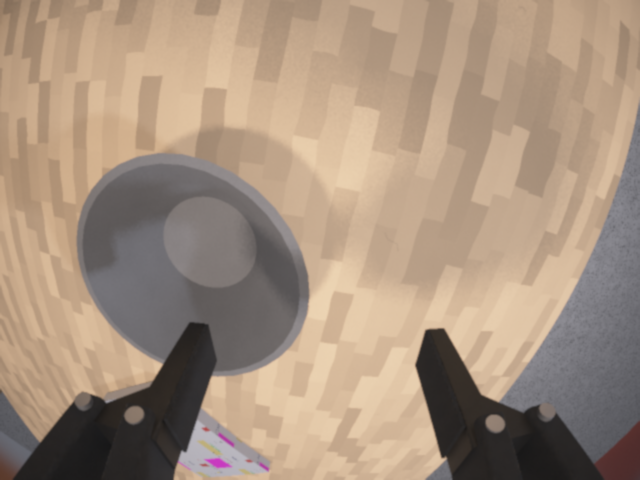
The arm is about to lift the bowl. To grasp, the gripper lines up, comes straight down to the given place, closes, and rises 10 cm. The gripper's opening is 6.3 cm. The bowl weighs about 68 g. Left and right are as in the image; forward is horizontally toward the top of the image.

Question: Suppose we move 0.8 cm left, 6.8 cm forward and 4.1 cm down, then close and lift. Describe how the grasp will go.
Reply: The fingers miss it, and close on air.

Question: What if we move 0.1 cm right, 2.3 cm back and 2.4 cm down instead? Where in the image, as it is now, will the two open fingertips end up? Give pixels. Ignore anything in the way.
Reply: (242, 344) and (397, 348)

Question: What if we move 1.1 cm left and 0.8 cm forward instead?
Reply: (174, 320) and (387, 330)

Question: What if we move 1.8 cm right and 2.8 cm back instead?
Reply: (277, 402) and (448, 397)

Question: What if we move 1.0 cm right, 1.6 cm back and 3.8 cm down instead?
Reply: (267, 312) and (413, 314)

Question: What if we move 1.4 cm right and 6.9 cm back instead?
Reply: (278, 452) and (417, 449)

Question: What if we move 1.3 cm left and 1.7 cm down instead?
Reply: (192, 307) and (370, 315)

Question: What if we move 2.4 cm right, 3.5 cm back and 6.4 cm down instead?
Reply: (304, 310) and (421, 311)

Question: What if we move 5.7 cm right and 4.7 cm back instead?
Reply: (380, 428) and (513, 410)
